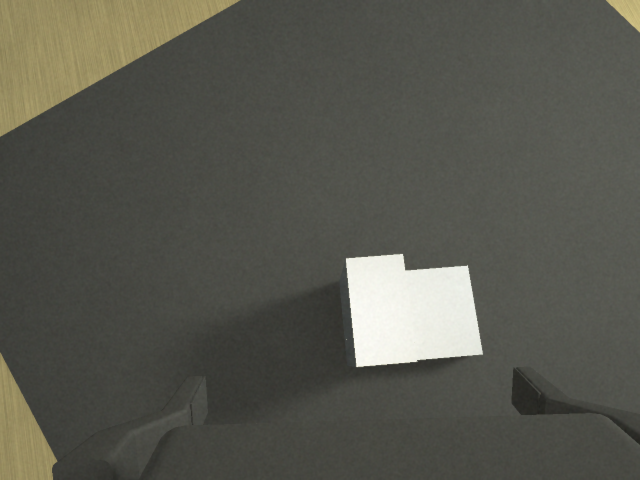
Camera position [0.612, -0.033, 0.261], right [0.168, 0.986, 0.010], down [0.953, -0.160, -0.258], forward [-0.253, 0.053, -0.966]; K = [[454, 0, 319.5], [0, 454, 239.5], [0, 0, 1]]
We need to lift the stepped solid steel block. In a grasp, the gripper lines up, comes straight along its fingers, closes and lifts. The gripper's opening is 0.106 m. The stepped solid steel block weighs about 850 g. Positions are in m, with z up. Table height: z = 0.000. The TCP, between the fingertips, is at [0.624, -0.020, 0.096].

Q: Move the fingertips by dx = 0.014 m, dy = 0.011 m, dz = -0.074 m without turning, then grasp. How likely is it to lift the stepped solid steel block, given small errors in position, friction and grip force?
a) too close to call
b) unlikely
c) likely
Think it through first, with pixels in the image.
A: Open fingertips: [265, 408] and [478, 402]
Their height above the table: 0.022 m
Way in: clear.
Between the pads: nothing. They close 0.015 m to the side of it.
Answer: b
